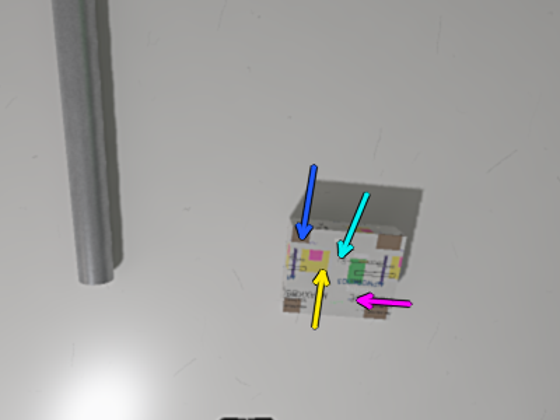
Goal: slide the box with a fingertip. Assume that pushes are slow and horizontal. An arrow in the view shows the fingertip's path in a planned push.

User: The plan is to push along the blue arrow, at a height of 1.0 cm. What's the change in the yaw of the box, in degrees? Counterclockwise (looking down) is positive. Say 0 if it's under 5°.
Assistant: 14
